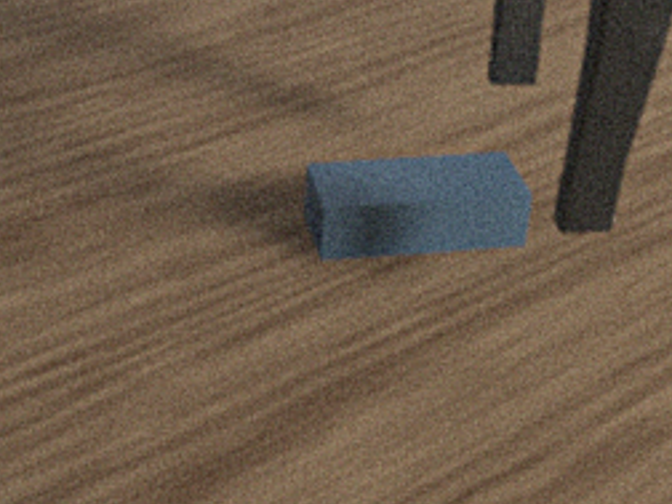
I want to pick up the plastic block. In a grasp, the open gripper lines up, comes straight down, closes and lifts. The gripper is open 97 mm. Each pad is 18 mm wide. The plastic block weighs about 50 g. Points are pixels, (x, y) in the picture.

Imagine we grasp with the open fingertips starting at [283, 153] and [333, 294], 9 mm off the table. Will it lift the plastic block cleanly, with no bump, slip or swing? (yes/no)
yes
